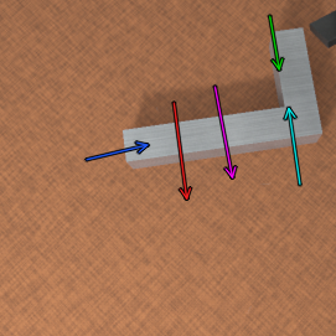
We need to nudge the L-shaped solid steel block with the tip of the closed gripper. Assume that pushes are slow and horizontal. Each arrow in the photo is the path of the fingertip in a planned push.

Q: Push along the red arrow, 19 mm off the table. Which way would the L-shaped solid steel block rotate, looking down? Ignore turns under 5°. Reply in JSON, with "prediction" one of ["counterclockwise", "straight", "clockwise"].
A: {"prediction": "counterclockwise"}

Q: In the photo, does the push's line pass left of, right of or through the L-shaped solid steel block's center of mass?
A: Left of it

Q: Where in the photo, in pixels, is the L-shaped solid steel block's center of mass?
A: (243, 117)

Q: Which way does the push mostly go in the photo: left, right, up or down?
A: down
